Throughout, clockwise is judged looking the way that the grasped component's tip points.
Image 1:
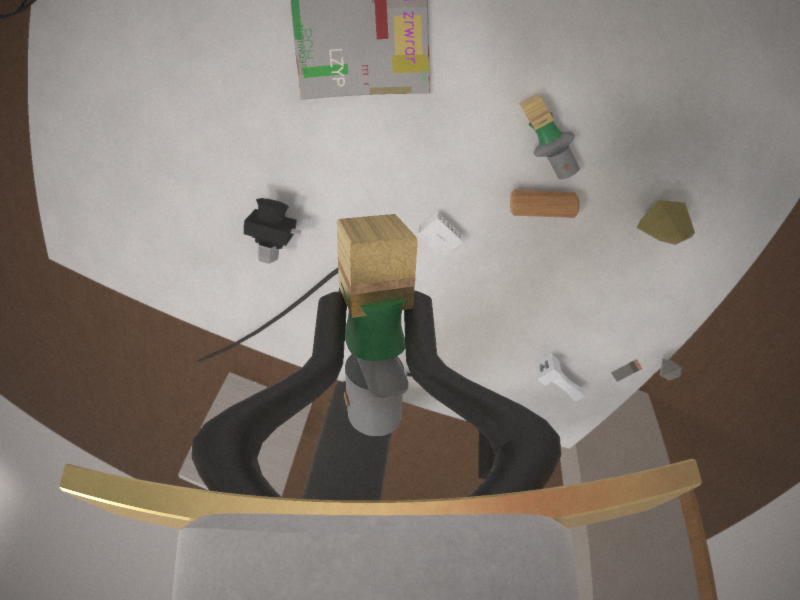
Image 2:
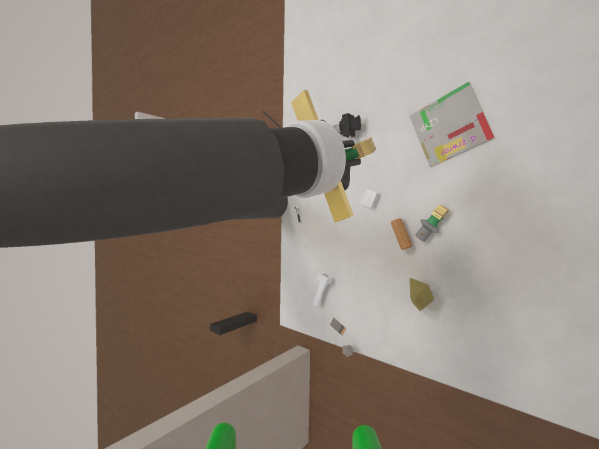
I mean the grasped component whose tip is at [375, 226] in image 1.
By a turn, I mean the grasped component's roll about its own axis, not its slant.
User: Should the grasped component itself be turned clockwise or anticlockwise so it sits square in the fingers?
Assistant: anticlockwise

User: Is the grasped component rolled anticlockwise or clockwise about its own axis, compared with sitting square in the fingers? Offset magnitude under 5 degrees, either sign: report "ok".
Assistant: clockwise
